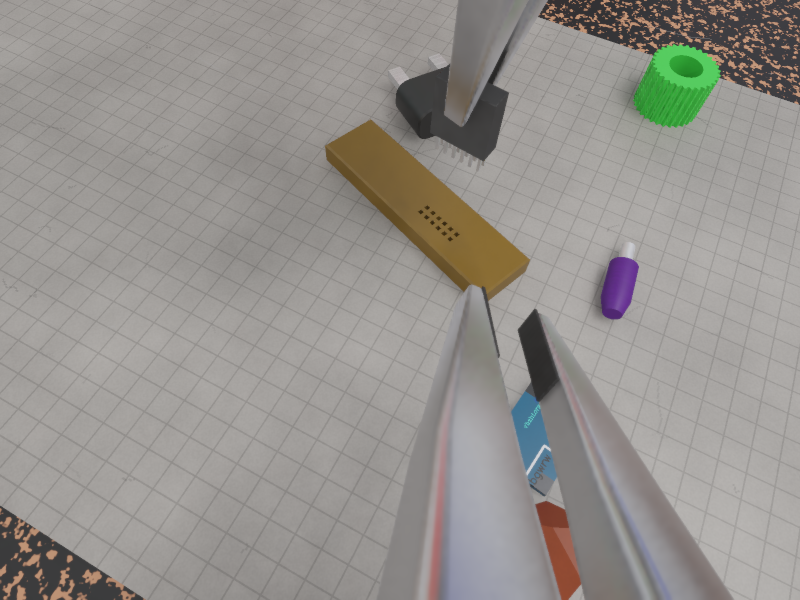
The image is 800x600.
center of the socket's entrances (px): (438, 222)
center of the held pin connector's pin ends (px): (459, 156)
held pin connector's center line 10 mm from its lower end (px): (463, 135)
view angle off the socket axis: 37°
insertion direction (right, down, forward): [-0.03, 0.49, 0.87]
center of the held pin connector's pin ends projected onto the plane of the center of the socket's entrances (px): (450, 212)
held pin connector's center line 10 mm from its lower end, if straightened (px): (463, 135)
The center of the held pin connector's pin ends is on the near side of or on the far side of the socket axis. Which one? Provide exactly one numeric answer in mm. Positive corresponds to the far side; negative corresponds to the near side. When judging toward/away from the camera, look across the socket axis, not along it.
6
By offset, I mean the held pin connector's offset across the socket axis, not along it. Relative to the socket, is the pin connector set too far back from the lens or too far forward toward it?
Too far back from the lens, 6 mm.
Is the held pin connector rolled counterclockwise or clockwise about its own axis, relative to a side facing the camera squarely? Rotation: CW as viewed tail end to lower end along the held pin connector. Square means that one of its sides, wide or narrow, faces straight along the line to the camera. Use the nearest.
clockwise
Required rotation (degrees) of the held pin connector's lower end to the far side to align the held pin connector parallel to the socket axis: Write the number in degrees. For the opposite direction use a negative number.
0
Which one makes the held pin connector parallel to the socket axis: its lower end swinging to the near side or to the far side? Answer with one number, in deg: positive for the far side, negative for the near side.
0
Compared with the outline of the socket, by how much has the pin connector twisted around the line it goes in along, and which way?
Anticlockwise, 14°.
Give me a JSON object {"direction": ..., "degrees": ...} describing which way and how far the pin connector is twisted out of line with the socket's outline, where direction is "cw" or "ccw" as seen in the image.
{"direction": "ccw", "degrees": 14}
